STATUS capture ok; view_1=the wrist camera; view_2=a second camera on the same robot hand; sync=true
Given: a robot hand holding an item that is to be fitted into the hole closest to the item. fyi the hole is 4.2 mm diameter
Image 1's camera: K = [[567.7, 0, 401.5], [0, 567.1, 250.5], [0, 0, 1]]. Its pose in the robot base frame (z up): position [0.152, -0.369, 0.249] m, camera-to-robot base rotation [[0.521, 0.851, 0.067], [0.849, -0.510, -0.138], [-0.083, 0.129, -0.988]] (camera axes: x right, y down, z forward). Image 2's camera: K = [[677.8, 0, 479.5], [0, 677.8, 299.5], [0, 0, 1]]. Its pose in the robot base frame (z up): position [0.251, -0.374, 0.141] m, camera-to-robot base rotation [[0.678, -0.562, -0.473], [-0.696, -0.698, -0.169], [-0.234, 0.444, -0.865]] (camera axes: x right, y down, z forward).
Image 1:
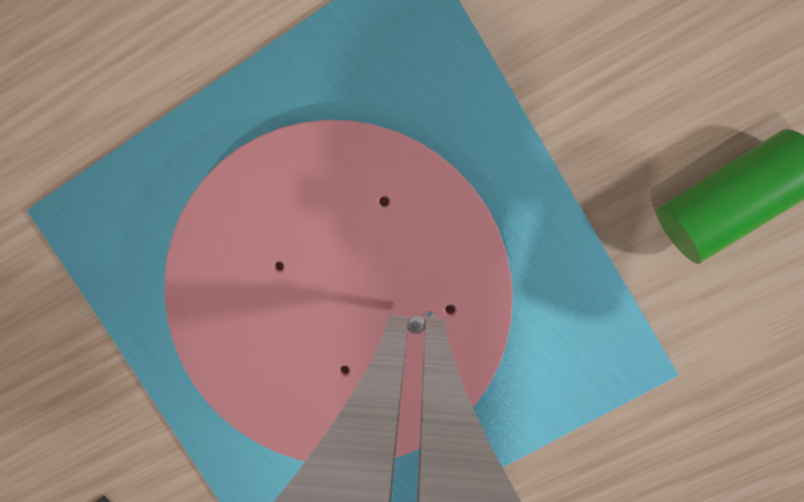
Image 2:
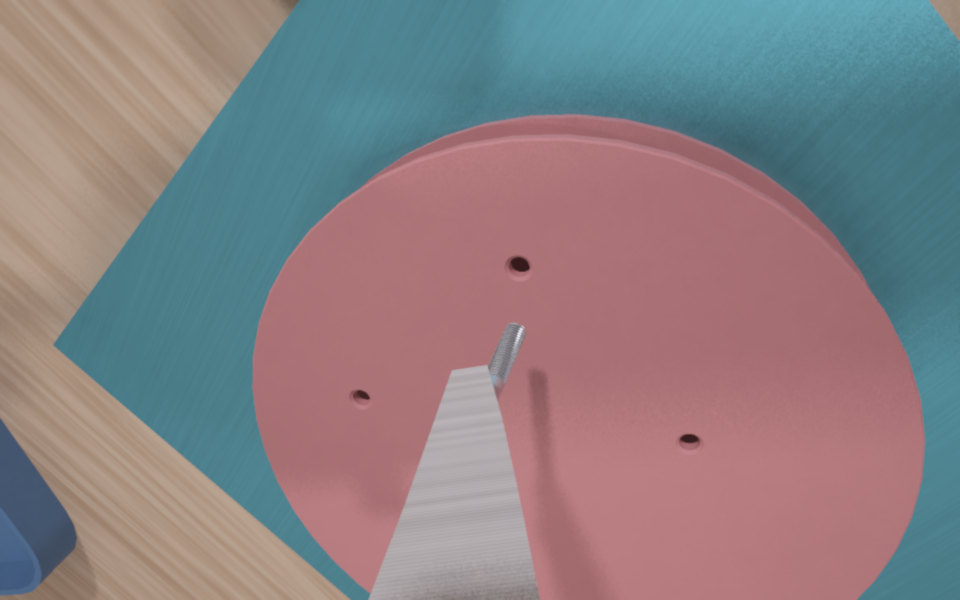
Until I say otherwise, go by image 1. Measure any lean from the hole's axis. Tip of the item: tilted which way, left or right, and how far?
8° to the right
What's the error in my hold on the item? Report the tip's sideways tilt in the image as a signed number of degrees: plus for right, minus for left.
8°
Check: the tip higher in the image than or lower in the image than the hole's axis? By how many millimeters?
0.2 mm higher
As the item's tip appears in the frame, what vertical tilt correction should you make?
Tip tilted up
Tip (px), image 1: (429, 315)
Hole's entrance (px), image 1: (449, 310)
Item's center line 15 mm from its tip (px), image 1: (422, 320)
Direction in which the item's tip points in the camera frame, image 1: [0.23, -0.01, 0.97]
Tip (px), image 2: (515, 330)
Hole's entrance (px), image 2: (518, 268)
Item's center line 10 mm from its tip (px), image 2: (500, 366)
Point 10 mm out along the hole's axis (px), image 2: (508, 290)
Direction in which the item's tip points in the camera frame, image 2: [0.31, -0.58, 0.76]
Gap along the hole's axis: 10.8 mm
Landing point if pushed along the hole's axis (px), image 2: (526, 304)
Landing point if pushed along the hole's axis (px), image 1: (430, 309)
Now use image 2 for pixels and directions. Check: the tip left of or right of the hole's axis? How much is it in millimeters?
4.1 mm right
